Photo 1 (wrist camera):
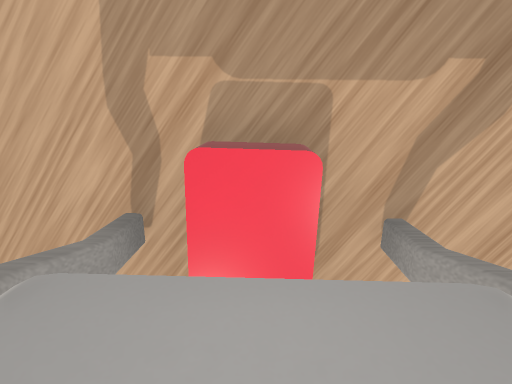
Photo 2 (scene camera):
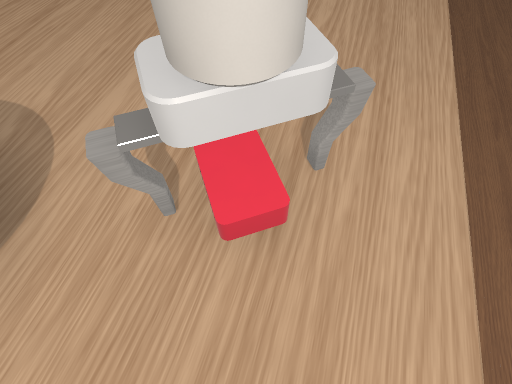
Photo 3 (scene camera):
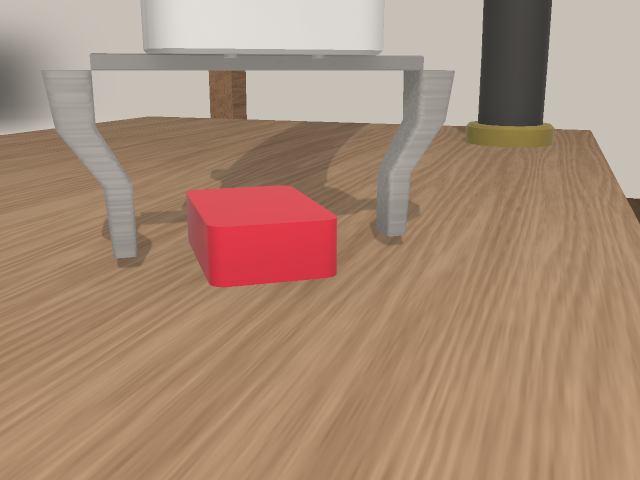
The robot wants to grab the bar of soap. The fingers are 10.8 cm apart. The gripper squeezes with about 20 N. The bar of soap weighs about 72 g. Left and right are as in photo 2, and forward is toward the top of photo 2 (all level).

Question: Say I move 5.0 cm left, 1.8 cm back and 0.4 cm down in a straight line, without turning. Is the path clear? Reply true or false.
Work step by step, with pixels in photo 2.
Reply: Path of the gripper's tip: (245, 183) to (176, 207)
Height above the table: 0.6 cm to 0.2 cm
After 3.4 cm, a finger hits the bar of soap at (268, 156).
Answer: false
